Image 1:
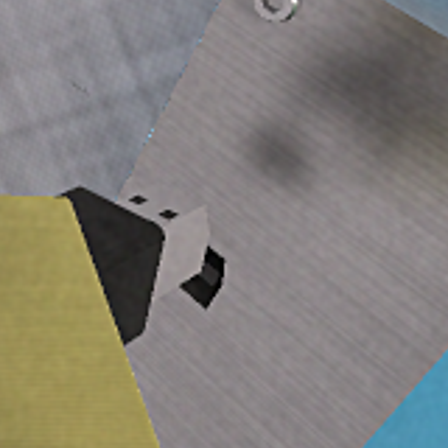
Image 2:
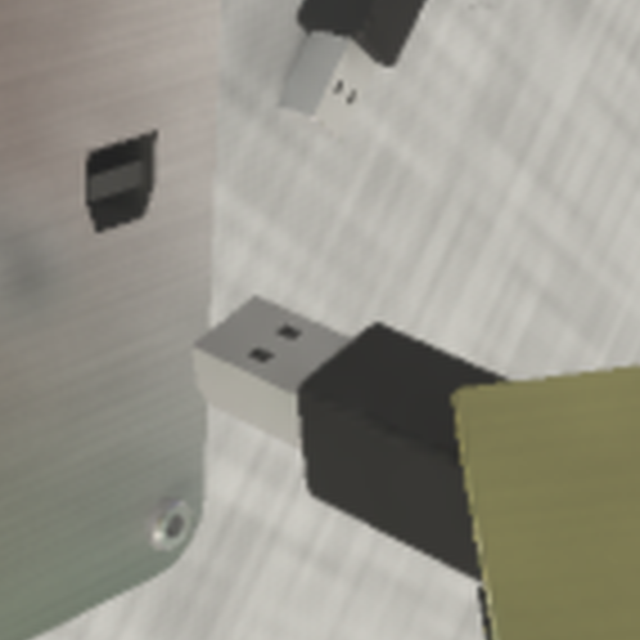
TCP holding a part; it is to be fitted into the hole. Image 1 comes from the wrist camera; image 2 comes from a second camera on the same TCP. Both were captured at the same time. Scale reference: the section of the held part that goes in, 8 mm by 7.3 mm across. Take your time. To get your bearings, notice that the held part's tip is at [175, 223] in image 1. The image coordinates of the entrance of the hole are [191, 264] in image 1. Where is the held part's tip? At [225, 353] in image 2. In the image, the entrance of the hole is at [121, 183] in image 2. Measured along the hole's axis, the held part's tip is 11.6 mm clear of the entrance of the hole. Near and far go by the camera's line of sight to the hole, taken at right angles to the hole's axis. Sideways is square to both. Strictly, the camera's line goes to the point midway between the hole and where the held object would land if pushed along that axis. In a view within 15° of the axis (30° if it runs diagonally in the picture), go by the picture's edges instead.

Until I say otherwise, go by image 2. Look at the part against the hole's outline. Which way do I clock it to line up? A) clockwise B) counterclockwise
A
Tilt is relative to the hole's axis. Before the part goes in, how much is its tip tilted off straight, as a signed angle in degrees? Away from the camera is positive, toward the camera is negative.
-3°
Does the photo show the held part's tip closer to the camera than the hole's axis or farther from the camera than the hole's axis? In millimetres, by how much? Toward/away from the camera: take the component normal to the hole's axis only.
Farther, 6 mm
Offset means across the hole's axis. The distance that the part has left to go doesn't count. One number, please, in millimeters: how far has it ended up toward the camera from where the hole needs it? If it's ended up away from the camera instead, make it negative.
-6 mm
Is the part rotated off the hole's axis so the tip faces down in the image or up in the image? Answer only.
Up
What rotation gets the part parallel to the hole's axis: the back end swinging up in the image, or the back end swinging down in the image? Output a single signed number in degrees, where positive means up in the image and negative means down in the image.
3
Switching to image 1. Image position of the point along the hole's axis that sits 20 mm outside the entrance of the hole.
[92, 335]
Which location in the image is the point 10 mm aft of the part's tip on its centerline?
[122, 251]
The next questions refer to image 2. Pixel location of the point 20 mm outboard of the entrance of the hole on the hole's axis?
[305, 246]
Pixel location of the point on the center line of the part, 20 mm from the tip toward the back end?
[421, 445]
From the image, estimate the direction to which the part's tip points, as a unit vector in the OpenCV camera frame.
[-0.72, -0.33, 0.61]
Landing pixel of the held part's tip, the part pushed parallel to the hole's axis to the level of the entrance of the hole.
[125, 313]
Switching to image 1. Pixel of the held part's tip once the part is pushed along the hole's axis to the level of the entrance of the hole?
[230, 187]
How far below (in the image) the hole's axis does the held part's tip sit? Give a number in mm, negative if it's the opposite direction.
-5
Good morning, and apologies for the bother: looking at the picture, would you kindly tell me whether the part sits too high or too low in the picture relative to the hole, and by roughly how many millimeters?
Too high, by 5 mm
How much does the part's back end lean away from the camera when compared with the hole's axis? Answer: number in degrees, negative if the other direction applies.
-4
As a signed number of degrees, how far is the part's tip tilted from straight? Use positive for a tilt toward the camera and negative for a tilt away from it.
-4°
